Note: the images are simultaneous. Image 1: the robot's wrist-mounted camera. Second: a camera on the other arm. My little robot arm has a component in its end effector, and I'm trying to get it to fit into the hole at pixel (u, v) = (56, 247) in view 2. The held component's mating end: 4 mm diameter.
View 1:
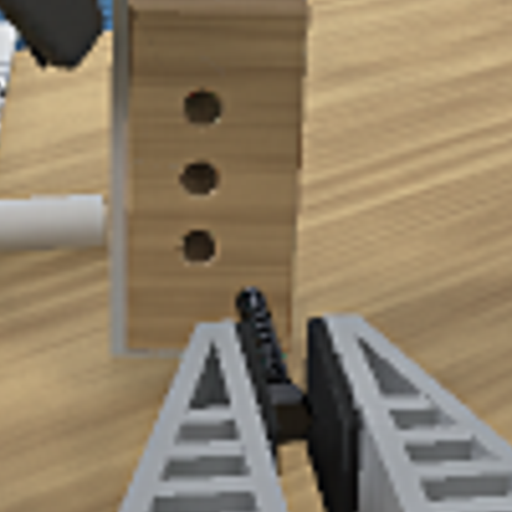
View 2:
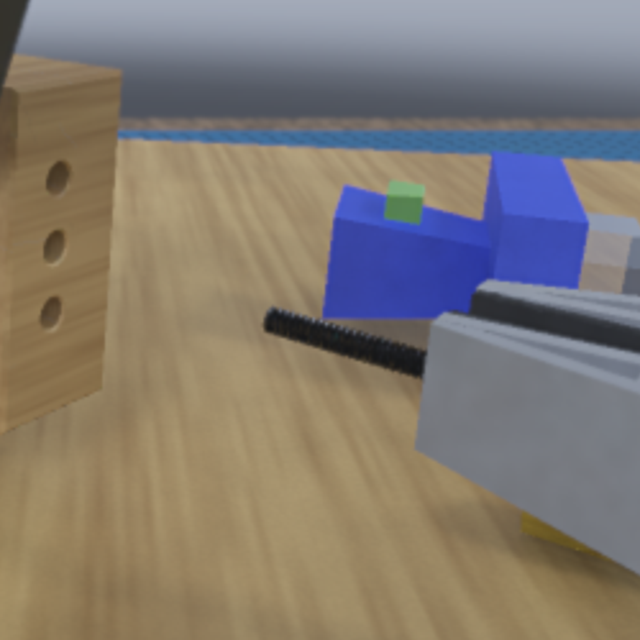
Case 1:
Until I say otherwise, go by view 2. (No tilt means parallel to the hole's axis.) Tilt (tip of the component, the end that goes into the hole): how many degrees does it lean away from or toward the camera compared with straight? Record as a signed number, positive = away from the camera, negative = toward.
-3.4°
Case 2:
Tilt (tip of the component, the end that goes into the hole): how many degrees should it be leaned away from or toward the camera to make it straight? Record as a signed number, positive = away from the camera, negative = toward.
3.4°
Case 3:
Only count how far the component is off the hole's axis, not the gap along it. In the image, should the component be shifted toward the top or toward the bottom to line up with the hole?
Toward the top
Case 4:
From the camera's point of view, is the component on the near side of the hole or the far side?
The far side.
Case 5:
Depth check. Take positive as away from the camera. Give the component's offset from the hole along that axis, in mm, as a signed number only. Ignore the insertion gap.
+5.6
